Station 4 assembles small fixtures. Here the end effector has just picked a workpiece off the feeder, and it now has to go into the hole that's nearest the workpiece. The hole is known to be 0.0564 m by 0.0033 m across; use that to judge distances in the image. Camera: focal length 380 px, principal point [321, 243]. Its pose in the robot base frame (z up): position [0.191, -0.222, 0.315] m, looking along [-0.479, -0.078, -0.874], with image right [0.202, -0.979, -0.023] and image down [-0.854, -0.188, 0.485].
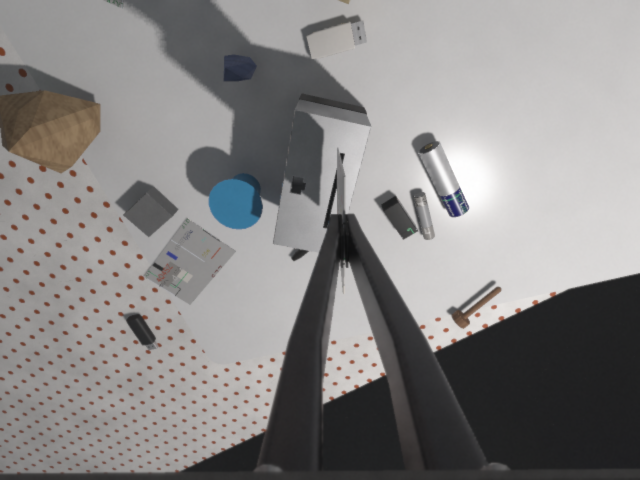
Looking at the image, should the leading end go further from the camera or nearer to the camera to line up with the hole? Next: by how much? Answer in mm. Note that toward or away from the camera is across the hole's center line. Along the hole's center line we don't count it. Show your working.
Leading end at [337, 190], hole at [333, 192]
Gap along the axis ≈ 17.3 mm
Pushed straight in, it lands at [337, 181]
Its miss has a component of 11.4 px nearer to the camera
Scale that way ≈ 1.38 px/mm
Offset = 11.4 / 1.38 = 8.3 mm
So: further, 8.3 mm
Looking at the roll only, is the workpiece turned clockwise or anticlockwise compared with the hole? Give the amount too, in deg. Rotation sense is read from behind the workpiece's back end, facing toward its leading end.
anticlockwise, 13°
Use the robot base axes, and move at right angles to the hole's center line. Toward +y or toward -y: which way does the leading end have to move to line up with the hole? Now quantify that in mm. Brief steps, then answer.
Move to the right ≈ -2.8 mm, along [0.24, -0.97, 0.00]
Move further from the camera ≈ 8.2 mm, along [-0.97, -0.24, 0.00]
y: -2.8 × -0.97 + 8.2 × -0.24 = 0.7 mm
So: +y, 0.7 mm
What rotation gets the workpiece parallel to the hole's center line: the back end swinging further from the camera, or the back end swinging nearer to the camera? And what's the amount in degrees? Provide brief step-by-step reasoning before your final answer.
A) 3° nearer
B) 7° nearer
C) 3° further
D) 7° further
If it were straight, the workpiece would be seen about 21° from end-on
It's seen about 14° from end-on
Its back end leans 21 - 14 = 7° nearer to the camera, so its leading end points further from the camera
So: D
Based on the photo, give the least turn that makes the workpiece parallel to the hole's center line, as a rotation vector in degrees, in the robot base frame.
[0, -7, 0]
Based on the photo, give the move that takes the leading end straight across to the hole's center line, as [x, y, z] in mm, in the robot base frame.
[-8.6, 0.7, 0.0]
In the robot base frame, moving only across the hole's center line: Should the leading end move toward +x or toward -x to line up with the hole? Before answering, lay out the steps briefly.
Move to the right ≈ -2.8 mm, along [0.24, -0.97, 0.00]
Move further from the camera ≈ 8.2 mm, along [-0.97, -0.24, 0.00]
x: -2.8 × 0.24 + 8.2 × -0.97 = -8.6 mm
So: -x
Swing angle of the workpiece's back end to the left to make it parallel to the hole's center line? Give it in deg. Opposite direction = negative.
1
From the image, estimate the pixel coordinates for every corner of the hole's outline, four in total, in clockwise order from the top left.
[340, 152], [345, 153], [327, 228], [322, 227]
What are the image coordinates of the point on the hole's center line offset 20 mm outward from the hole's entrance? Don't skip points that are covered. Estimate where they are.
[333, 204]
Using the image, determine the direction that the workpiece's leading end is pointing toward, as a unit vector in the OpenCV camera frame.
[0.01, -0.37, 0.93]
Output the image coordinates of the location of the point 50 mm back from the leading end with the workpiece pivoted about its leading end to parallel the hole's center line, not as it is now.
[338, 224]
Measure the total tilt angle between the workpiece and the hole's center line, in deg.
7°
